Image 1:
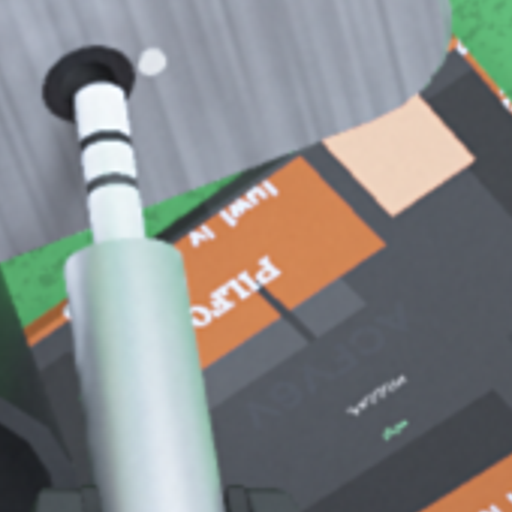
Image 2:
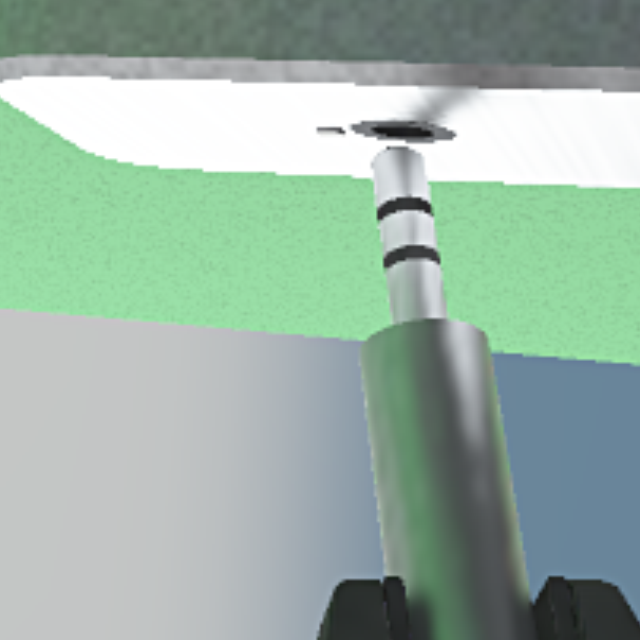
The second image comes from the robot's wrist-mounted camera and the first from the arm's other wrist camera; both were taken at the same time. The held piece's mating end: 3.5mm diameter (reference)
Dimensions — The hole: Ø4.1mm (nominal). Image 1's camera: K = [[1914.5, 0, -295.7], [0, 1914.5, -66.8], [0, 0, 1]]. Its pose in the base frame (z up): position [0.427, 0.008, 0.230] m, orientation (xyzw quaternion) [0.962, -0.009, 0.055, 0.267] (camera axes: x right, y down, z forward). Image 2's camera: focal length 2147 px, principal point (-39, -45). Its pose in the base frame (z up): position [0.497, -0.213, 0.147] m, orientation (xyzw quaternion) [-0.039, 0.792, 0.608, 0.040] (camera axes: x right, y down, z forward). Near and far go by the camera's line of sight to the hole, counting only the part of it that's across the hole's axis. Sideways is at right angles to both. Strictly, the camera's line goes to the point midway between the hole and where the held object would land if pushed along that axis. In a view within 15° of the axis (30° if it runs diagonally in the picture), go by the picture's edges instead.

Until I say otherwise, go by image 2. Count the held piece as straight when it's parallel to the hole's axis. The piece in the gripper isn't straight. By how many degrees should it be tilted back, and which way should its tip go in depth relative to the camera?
21°, tip toward the camera

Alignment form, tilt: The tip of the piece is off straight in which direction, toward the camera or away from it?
The tip is off straight by 21° away from the camera.

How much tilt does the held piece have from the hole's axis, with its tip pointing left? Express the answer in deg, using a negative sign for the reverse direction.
10

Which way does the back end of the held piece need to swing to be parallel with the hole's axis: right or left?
left
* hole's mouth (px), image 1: (88, 84)
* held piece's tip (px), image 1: (98, 91)
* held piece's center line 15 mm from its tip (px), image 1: (125, 278)
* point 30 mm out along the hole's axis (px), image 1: (228, 373)
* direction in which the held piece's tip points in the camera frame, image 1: [0.00, -0.80, 0.60]
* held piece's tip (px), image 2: (396, 154)
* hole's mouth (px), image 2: (402, 131)
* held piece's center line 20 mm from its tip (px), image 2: (436, 439)
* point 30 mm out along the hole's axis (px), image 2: (375, 605)
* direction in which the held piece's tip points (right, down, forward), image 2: [0.00, -0.80, 0.60]
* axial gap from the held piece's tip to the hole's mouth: 1.5 mm
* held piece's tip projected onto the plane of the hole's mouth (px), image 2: (398, 132)
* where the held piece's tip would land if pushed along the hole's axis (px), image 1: (92, 79)

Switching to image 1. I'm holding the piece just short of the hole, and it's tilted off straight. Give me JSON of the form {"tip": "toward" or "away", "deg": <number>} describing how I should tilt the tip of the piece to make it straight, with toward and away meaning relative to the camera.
{"tip": "away", "deg": 17}

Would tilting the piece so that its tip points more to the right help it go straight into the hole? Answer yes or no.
no

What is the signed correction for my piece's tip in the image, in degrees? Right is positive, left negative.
-15°
